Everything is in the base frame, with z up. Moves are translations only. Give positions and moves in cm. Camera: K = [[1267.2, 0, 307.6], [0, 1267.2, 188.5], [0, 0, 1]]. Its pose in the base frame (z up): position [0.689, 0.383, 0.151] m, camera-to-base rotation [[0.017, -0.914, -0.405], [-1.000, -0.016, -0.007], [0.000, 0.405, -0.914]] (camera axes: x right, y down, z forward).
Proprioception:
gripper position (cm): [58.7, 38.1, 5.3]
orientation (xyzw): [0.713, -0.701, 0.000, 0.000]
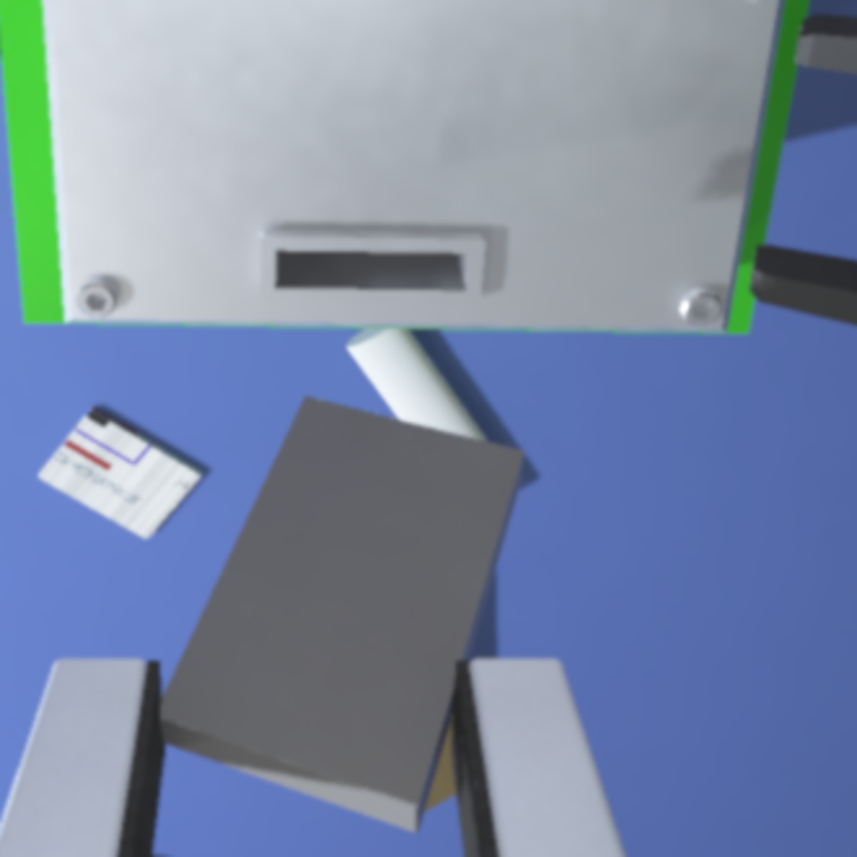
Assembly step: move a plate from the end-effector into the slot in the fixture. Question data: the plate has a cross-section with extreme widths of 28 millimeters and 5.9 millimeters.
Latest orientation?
[0.713, -0.701, 0.000, 0.000]
